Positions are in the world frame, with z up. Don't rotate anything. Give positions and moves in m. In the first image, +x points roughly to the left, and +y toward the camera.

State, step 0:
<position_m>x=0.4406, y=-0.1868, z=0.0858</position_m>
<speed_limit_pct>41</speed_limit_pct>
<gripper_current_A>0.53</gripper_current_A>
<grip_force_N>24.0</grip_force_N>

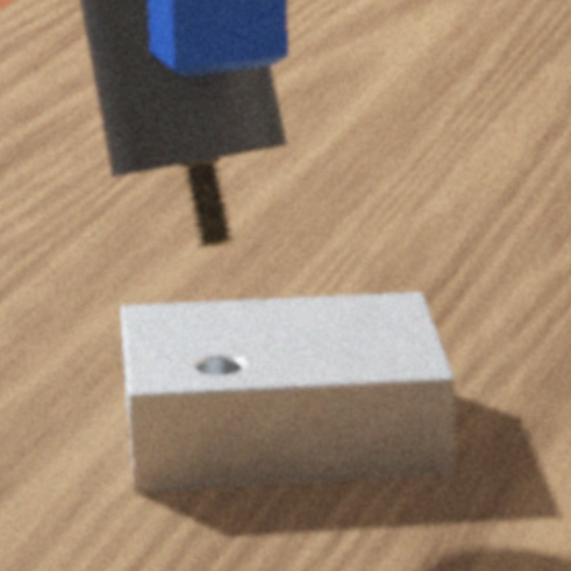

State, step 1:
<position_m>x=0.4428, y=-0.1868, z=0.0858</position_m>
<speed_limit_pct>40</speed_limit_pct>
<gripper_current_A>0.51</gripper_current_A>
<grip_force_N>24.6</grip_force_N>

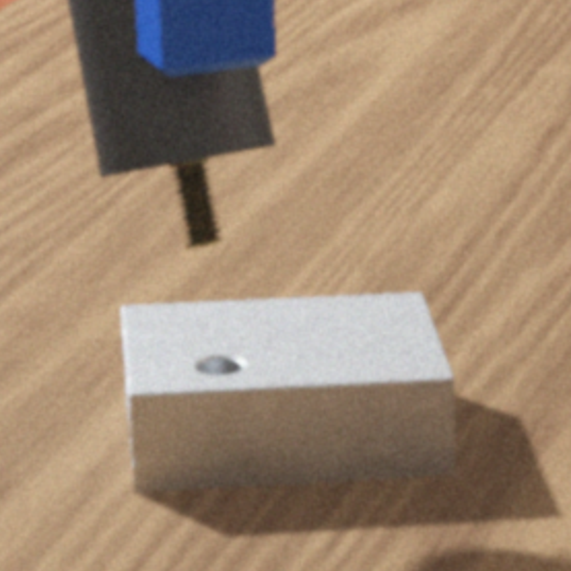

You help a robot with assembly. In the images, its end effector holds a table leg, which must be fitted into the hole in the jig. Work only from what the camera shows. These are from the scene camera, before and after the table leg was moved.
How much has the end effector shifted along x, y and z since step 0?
x=0.0022, y=0.0000, z=0.0000
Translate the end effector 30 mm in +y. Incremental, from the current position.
x=0.0000, y=0.0300, z=0.0000
